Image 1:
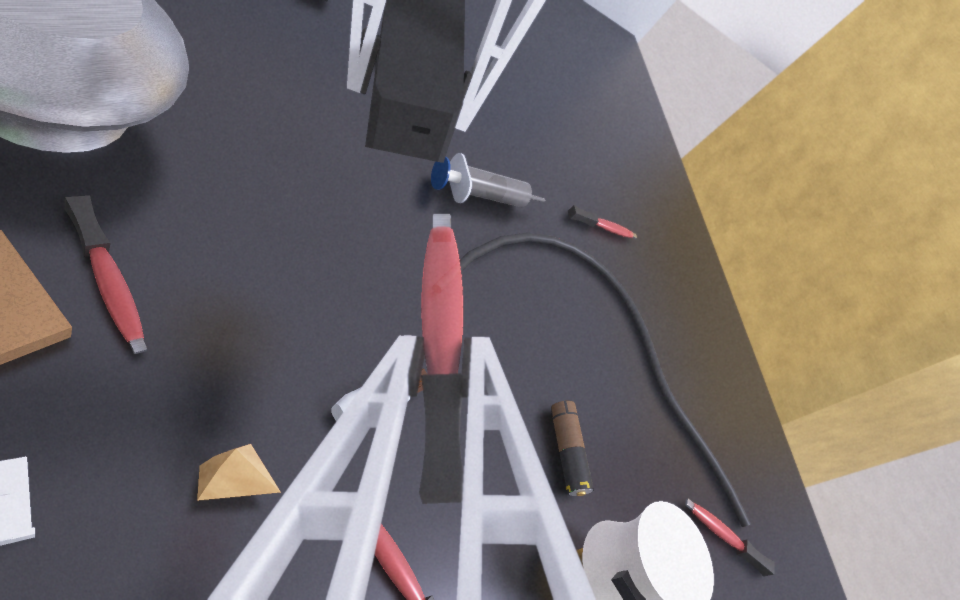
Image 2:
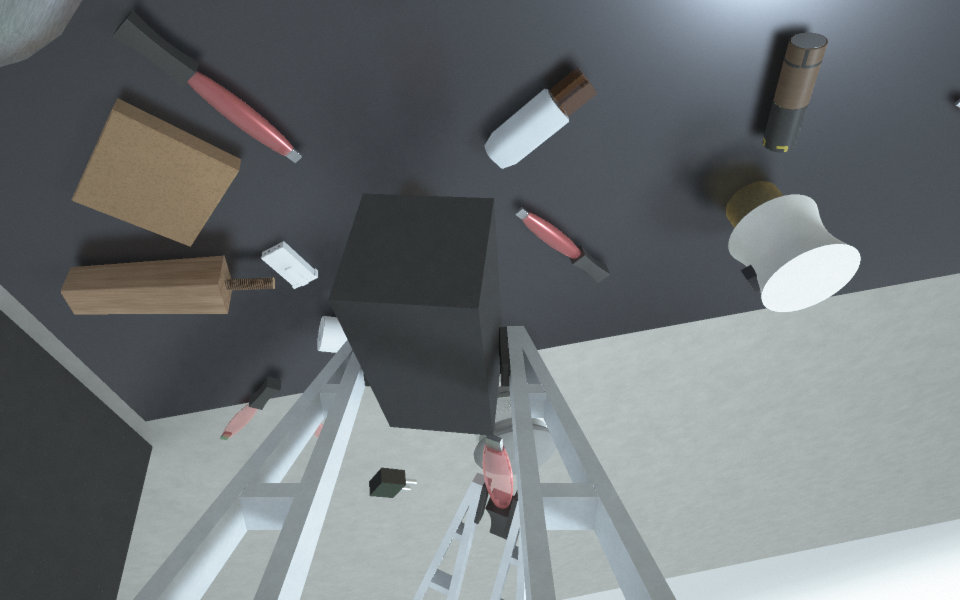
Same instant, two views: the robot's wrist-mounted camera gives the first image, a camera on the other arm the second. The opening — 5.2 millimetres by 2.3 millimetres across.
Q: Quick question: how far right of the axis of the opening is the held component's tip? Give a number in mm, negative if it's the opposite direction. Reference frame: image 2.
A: 7
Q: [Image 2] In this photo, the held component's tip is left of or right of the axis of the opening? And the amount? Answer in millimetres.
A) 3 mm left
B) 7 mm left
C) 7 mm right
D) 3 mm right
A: C
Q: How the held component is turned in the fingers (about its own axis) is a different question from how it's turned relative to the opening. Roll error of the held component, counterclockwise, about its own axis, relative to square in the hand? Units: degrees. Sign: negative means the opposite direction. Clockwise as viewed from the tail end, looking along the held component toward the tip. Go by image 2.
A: 0
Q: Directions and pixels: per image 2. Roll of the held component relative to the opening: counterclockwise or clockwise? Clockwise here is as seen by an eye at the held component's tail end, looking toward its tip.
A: Counterclockwise
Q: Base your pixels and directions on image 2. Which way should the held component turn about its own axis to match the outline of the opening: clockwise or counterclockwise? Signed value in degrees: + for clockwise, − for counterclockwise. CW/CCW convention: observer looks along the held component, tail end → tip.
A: 16
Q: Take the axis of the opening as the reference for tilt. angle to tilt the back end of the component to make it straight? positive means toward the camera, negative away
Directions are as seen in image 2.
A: -5°
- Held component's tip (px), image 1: (441, 216)
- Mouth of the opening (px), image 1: (420, 130)
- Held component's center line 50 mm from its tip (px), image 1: (442, 387)
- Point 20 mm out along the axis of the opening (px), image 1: (417, 183)
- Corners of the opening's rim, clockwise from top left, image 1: (412, 125), (430, 128), (429, 134), (411, 131)
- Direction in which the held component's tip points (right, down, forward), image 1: [-0.04, -0.82, 0.56]
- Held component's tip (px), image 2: (493, 437)
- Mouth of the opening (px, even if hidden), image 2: (458, 394)
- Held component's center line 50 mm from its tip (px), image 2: (501, 504)
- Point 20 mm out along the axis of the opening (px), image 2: (465, 427)
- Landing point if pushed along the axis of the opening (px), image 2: (488, 393)
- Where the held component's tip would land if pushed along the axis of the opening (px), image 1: (444, 137)
